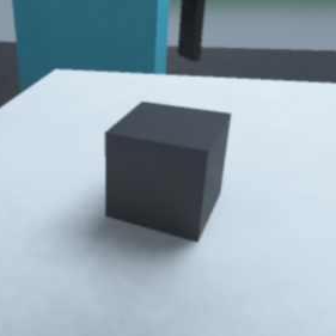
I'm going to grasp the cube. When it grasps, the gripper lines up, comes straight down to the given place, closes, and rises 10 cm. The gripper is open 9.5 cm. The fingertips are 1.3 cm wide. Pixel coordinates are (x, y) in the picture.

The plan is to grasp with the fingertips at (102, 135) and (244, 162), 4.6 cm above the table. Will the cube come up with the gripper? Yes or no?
Yes
